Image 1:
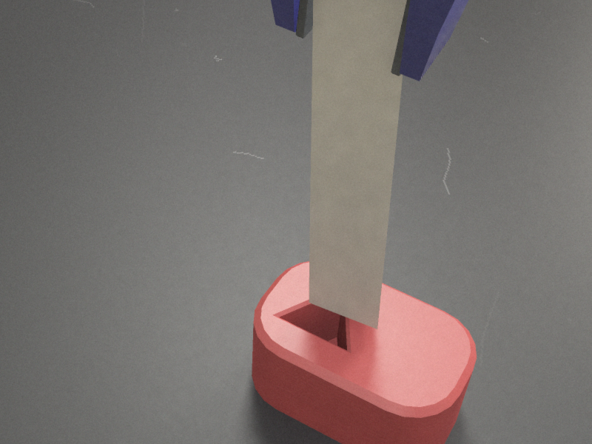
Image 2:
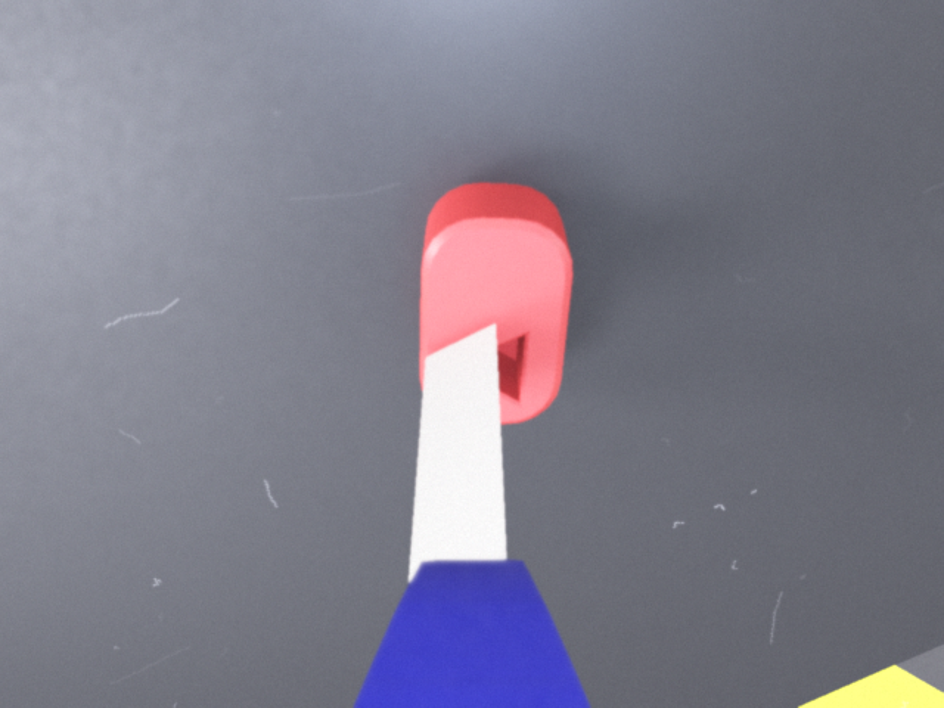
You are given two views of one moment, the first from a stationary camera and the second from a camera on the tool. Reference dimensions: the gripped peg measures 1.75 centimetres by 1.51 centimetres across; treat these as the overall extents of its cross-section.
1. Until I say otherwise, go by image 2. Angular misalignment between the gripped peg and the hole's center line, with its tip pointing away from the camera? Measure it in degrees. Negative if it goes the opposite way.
-3
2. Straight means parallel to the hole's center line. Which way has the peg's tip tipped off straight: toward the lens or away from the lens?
Toward the lens, by 3°.
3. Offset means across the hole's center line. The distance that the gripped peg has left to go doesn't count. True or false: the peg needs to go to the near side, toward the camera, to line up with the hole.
False
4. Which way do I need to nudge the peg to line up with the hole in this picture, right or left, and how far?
Right, 6.1 mm
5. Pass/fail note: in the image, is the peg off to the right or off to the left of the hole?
Off to the left
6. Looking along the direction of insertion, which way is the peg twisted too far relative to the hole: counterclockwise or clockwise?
counterclockwise
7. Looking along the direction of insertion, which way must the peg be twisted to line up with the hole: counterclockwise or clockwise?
clockwise
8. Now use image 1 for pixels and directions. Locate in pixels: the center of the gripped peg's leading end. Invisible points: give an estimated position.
(351, 300)
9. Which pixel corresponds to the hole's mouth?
(323, 316)
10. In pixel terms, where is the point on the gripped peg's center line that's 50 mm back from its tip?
(362, 134)
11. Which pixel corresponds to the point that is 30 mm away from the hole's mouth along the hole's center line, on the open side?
(334, 227)
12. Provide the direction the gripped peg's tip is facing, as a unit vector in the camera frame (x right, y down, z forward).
[0.00, 0.71, 0.70]
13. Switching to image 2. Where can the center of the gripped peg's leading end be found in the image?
(471, 357)
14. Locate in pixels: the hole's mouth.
(499, 370)
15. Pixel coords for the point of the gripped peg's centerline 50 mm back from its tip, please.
(472, 518)
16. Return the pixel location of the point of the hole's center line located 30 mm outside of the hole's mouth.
(503, 450)
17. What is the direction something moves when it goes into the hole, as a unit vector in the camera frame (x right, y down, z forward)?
[0.00, -0.50, 0.86]
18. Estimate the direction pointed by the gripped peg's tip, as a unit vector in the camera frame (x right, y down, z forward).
[0.00, -0.55, 0.83]
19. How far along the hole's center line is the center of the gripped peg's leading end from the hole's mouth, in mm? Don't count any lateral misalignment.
1.6 mm
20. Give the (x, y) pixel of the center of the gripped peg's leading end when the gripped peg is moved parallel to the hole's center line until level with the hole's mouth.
(471, 353)
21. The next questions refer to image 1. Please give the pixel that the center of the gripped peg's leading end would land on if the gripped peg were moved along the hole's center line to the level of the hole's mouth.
(351, 305)
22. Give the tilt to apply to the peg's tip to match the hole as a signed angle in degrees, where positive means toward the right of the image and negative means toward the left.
-3°
